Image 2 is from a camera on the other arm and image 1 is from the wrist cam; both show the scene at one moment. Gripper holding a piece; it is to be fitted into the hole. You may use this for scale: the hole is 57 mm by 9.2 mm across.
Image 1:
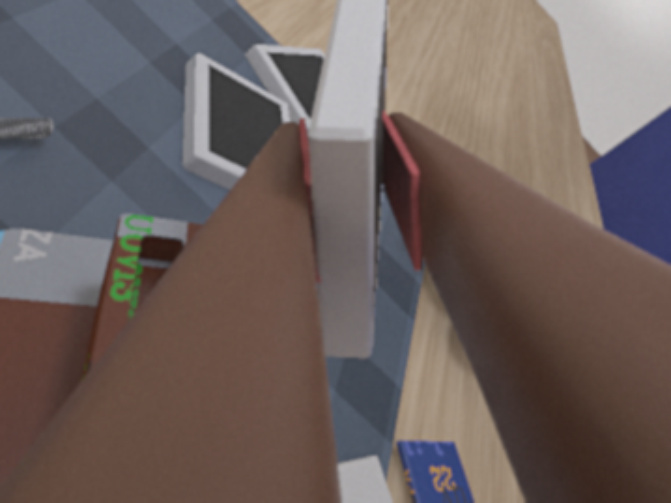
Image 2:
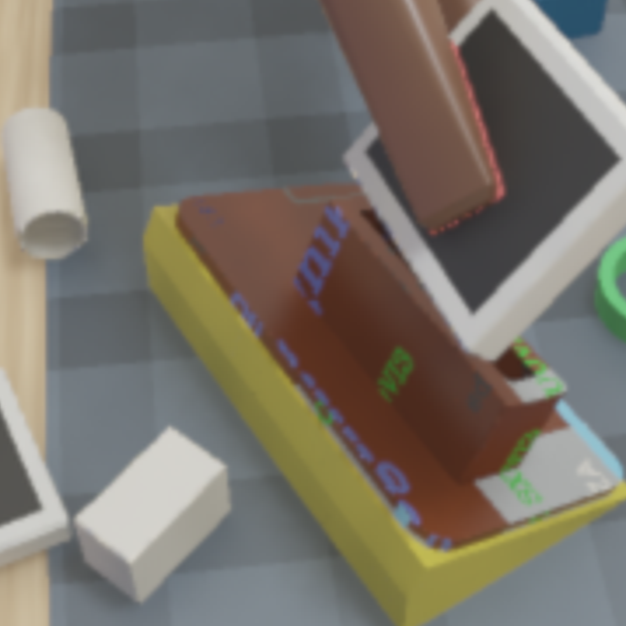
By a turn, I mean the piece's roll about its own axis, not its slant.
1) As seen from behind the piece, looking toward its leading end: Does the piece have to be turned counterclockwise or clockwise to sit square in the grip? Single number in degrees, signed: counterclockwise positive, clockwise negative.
12
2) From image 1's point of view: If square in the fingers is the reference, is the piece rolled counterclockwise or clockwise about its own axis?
Clockwise
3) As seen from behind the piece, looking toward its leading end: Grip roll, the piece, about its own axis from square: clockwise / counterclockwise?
Clockwise
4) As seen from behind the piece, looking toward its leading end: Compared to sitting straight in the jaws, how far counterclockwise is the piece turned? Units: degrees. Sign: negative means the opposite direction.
-12
